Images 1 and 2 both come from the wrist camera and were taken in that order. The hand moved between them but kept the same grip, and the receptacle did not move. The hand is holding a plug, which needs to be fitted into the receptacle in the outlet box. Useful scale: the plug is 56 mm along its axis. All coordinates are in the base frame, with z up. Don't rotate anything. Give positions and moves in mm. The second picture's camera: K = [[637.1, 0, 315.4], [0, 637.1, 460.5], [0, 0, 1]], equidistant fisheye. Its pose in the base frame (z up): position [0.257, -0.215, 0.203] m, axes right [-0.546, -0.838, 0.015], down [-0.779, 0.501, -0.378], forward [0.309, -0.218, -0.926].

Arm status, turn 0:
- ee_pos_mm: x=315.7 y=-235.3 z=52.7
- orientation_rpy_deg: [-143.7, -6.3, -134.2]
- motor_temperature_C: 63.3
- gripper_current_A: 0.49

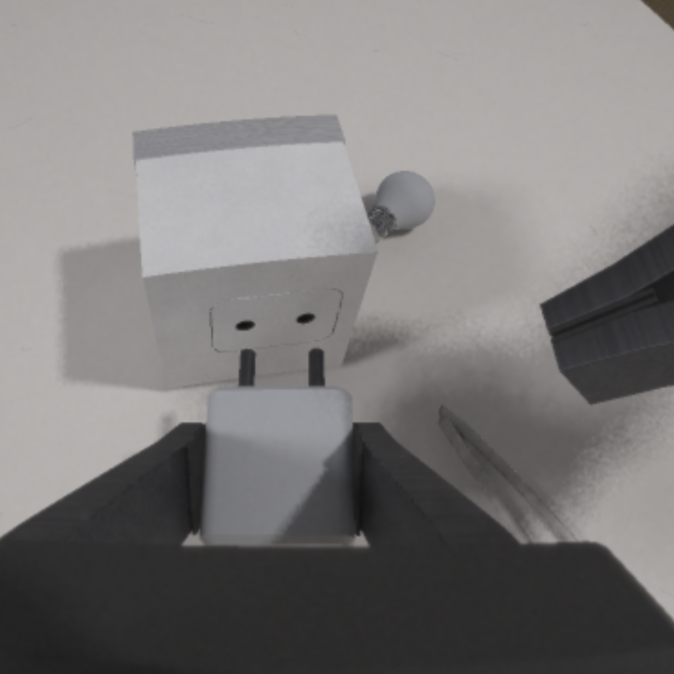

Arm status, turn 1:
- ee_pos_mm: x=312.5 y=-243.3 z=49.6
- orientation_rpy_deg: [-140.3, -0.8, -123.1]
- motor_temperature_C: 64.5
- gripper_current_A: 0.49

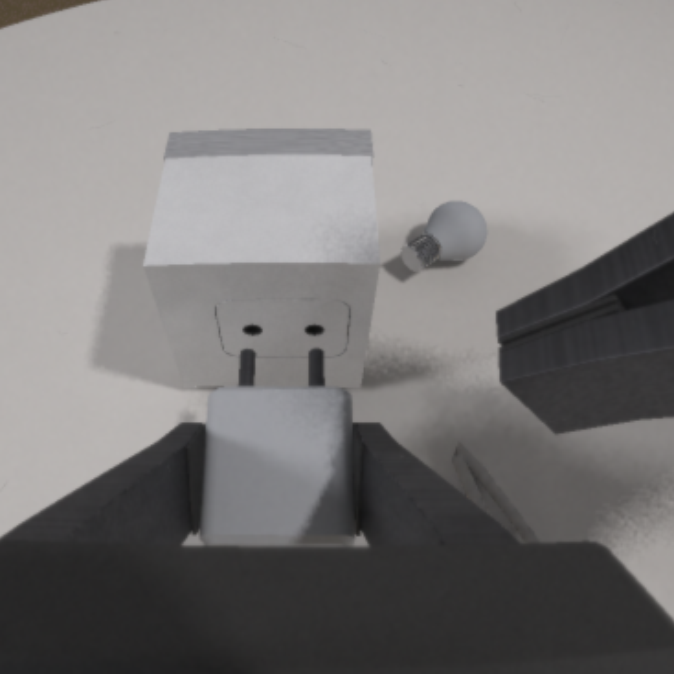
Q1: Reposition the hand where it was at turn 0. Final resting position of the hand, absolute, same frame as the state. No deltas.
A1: x=315.7 y=-235.3 z=52.7
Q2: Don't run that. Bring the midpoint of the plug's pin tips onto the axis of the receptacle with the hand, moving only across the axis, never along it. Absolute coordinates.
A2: x=312.7 y=-243.0 z=37.0
